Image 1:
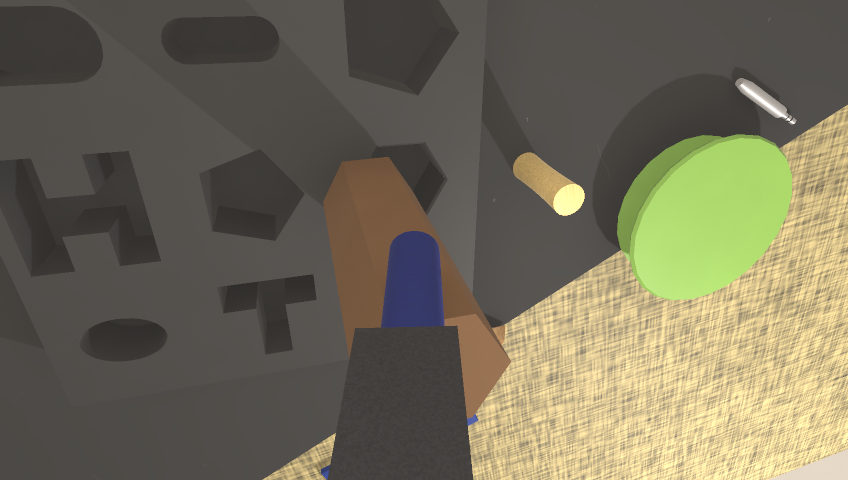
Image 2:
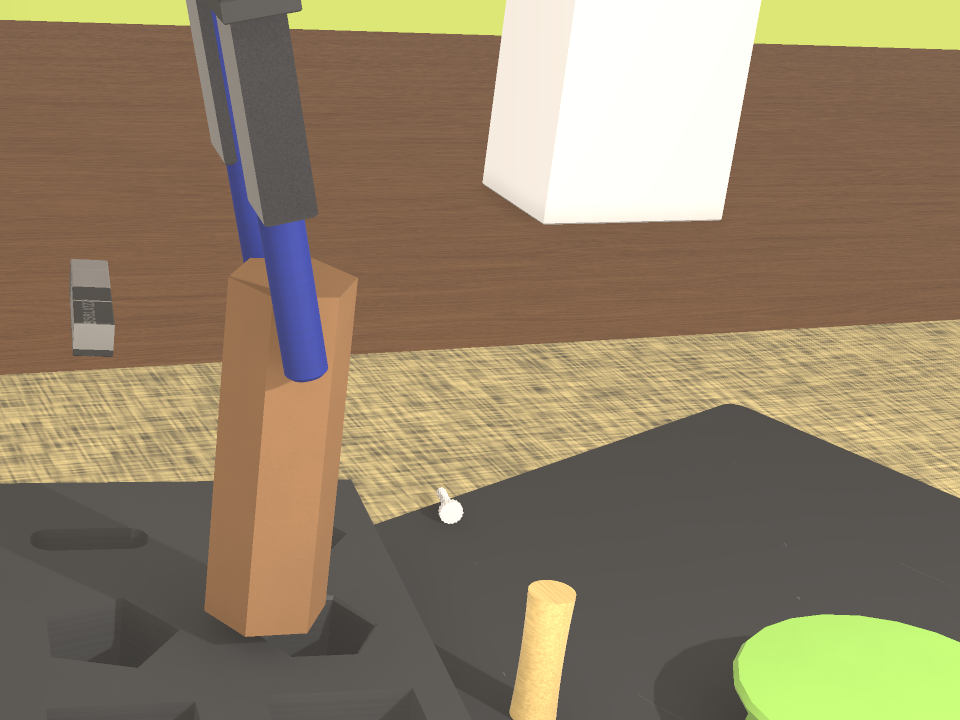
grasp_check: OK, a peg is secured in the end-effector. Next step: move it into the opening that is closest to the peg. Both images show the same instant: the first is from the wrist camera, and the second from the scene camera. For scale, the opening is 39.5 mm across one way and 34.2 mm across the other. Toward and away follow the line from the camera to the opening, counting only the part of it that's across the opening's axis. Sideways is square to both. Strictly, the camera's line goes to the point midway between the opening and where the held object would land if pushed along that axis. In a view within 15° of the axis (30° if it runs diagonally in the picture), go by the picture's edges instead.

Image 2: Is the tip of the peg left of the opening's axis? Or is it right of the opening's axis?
Left
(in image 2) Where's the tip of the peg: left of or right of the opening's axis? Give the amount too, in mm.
Left, 15 mm
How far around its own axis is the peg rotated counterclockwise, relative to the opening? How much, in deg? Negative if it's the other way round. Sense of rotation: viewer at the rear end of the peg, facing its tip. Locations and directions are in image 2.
+1
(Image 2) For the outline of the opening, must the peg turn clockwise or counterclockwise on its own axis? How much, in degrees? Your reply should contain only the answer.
Clockwise, 1°
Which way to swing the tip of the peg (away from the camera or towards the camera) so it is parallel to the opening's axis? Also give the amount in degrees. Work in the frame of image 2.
0°
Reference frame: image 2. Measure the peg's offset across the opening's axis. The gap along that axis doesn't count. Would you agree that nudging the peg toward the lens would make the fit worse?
Yes
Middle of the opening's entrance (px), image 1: [402, 183]
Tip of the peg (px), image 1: [368, 196]
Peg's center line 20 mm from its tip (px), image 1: [376, 216]
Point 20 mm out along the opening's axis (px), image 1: [412, 201]
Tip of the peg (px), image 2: [265, 607]
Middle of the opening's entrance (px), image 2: [313, 625]
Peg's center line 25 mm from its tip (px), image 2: [271, 535]
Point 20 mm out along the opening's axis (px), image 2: [319, 568]
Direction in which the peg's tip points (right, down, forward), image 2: [-0.12, 0.92, 0.36]
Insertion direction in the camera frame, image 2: [-0.13, 0.93, 0.36]
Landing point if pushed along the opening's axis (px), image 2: [263, 628]
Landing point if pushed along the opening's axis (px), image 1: [366, 189]
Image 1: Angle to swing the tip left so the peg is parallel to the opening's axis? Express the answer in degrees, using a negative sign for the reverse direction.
+1
